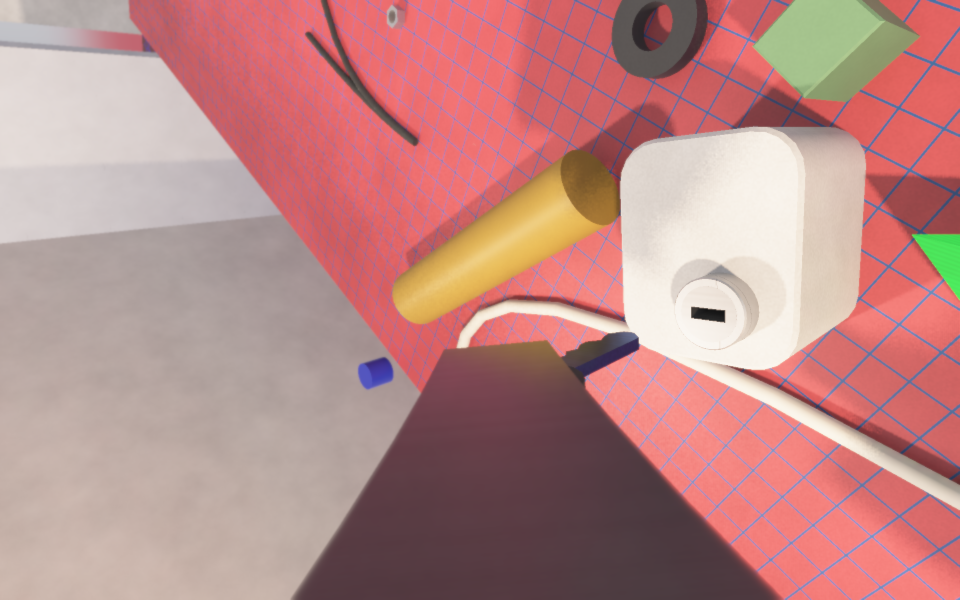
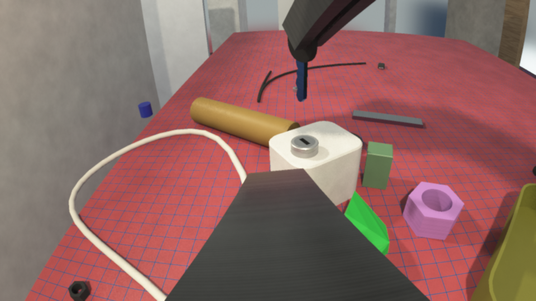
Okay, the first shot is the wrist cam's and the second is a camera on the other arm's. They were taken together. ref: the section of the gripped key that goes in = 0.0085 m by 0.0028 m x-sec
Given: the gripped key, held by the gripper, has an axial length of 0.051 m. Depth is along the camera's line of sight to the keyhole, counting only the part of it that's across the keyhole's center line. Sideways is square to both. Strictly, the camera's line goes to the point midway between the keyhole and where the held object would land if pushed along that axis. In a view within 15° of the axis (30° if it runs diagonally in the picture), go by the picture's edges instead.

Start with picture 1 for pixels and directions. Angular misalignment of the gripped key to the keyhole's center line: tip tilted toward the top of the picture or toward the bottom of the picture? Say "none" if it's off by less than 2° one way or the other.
none

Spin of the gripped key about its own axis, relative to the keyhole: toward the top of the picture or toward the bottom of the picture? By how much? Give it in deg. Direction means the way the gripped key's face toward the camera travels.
Up, 1°

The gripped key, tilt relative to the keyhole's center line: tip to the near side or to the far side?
Far side

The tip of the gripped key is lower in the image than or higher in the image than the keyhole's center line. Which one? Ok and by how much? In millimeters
Higher, 2.3 mm

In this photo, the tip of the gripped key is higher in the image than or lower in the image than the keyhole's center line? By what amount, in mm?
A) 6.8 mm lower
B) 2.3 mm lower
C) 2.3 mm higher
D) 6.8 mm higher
C

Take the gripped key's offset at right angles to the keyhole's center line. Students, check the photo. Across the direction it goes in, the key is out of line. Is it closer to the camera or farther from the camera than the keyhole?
Farther

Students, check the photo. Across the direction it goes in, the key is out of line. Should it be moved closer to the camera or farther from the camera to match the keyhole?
Closer
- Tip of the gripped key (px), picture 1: (629, 337)
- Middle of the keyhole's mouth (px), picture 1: (708, 314)
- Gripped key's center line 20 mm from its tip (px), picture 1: (576, 362)
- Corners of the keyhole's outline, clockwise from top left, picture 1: (691, 306), (725, 310), (725, 322), (691, 318)
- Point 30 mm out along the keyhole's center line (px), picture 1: (641, 343)
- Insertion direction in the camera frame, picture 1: [0.74, -0.20, 0.64]
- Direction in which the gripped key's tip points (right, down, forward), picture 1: [0.71, -0.20, 0.67]
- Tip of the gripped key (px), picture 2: (300, 100)
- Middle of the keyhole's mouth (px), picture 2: (304, 141)
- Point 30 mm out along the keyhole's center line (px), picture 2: (305, 100)
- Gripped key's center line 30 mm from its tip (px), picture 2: (301, 55)
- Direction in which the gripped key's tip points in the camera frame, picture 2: [0.03, 0.82, 0.57]
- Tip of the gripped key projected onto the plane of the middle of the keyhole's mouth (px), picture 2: (300, 138)
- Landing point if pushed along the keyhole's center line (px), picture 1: (690, 311)
